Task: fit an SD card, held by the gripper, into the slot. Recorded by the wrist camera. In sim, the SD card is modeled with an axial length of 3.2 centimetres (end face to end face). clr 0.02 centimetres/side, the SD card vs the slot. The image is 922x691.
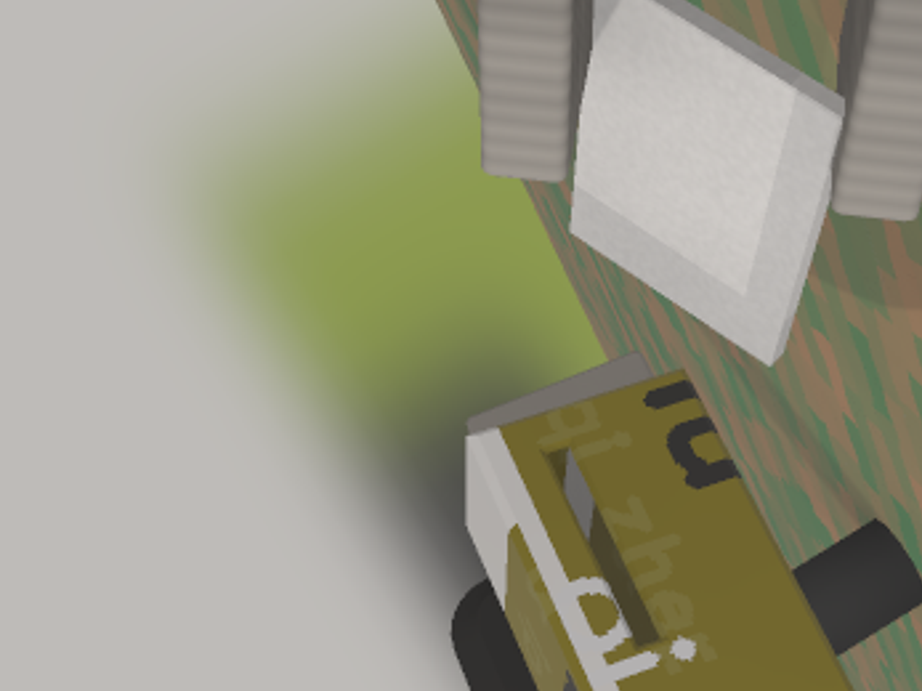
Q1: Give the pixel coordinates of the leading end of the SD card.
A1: x=674, y=293
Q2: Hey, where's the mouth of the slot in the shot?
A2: x=602, y=540
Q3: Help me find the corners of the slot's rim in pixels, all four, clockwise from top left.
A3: x=546, y=450, x=568, y=443, x=661, y=636, x=638, y=644
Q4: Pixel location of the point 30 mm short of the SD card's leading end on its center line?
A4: x=719, y=53
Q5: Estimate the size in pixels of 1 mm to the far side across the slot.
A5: 8.4
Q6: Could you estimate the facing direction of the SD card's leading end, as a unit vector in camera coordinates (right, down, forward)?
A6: [-0.06, 0.44, 0.90]
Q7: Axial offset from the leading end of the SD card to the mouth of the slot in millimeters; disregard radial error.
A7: 22 mm
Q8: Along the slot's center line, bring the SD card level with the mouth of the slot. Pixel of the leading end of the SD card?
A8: x=650, y=422
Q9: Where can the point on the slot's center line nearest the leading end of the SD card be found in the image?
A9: x=621, y=421
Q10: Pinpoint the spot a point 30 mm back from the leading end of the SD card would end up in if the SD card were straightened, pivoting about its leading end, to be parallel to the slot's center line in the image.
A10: x=719, y=53
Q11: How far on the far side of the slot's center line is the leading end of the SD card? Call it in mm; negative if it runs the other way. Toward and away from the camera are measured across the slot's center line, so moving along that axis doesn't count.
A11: +15
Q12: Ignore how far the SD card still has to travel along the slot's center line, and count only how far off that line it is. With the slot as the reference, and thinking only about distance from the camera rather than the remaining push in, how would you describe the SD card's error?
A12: Further from the camera than the target
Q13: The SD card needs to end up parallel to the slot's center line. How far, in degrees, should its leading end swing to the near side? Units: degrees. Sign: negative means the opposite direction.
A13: 0.0
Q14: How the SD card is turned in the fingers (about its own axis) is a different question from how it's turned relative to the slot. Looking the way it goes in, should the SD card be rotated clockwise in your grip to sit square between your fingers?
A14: No
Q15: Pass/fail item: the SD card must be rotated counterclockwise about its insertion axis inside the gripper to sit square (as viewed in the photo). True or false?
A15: True
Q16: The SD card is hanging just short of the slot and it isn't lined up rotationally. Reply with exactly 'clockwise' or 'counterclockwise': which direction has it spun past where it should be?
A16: counterclockwise
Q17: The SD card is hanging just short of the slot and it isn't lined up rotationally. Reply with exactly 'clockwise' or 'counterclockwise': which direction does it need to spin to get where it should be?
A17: clockwise
